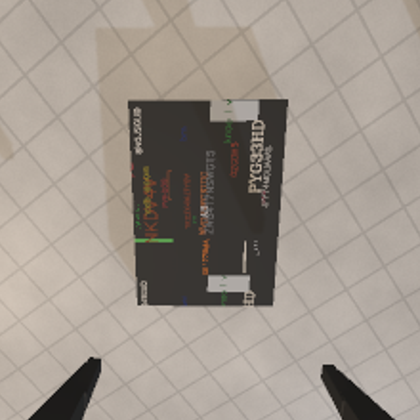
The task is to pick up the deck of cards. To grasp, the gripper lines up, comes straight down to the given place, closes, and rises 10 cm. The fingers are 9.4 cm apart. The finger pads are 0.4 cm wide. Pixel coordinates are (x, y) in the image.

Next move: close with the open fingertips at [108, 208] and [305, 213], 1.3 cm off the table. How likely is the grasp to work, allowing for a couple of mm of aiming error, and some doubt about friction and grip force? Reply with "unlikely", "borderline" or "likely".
likely
